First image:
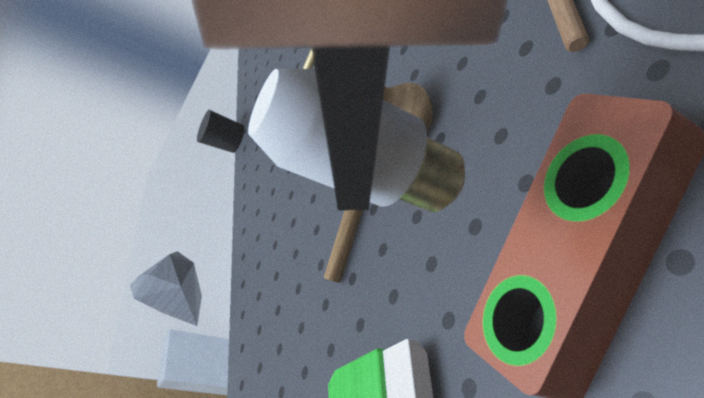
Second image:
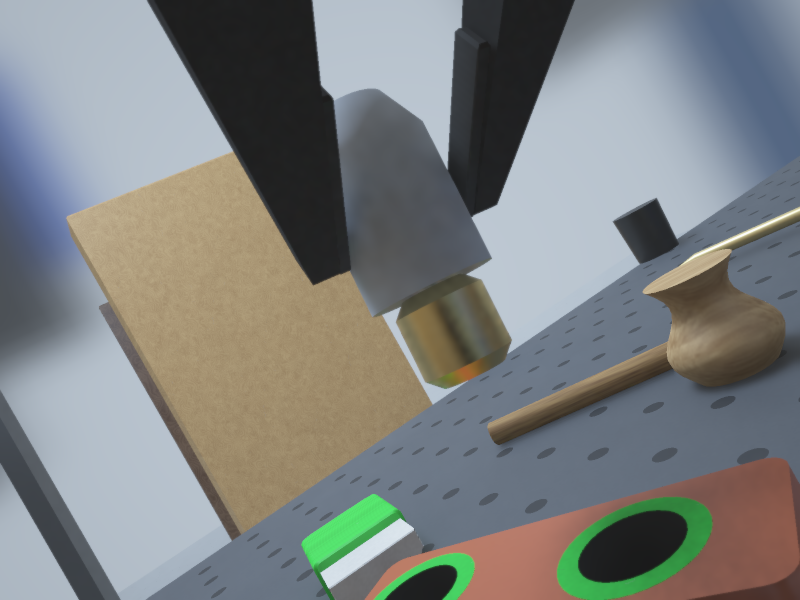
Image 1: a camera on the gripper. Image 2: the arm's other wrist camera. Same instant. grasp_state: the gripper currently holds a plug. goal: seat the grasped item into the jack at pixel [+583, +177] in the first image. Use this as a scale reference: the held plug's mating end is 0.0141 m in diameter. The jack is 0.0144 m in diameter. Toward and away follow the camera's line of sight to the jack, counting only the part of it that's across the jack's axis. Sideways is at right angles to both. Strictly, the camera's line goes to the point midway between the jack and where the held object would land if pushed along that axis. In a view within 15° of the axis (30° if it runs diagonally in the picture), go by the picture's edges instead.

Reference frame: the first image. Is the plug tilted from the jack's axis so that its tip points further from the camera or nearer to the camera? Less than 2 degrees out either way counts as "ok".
nearer

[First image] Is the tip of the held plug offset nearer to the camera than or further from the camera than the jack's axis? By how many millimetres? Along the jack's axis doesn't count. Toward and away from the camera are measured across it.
further, 8.8 mm

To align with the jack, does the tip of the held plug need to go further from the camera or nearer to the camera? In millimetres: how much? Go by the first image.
nearer, 8.8 mm
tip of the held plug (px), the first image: (449, 184)
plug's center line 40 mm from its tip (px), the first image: (280, 110)
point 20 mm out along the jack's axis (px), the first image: (524, 145)
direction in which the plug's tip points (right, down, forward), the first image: [0.85, 0.33, 0.41]
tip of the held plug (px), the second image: (474, 373)
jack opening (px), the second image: (631, 544)
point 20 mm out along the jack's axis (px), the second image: (551, 403)
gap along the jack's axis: 25.4 mm
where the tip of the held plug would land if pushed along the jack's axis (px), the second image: (559, 524)
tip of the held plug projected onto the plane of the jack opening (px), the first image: (526, 217)
